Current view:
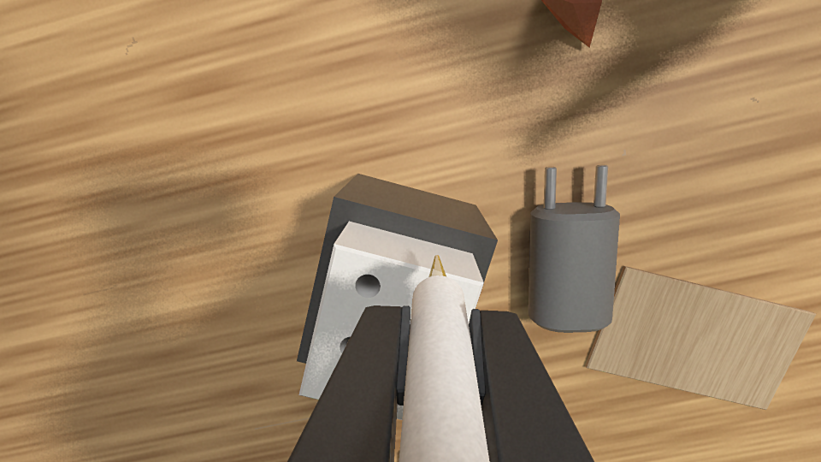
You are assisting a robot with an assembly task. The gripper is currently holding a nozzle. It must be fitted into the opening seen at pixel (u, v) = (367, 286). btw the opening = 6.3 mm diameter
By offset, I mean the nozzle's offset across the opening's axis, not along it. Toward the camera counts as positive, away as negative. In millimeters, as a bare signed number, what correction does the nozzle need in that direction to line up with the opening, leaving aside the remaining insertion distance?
-10.7
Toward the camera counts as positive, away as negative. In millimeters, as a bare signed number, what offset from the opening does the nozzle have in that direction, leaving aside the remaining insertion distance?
10.7
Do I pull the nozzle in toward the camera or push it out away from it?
Push it out away from the camera, 10.7 mm.
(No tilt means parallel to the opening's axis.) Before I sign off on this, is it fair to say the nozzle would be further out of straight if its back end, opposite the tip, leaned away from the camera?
Yes
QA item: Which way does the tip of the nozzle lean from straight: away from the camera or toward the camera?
The tip leans 4° toward the camera.
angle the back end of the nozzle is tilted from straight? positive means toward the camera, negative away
-4°
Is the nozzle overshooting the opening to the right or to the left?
right
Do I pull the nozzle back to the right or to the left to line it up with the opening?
left
